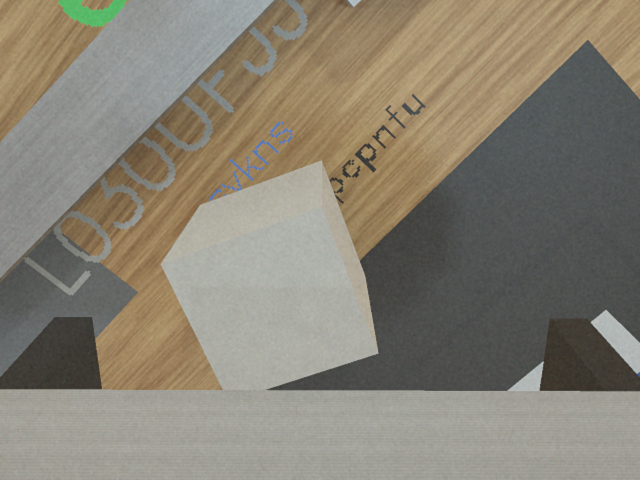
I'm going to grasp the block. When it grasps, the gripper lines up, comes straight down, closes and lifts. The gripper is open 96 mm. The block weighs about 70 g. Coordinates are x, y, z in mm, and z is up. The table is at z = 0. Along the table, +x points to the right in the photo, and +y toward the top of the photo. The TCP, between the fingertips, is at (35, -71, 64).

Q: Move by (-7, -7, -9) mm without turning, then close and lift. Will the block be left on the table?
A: Yes

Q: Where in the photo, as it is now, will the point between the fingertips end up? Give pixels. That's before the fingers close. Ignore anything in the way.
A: (292, 359)
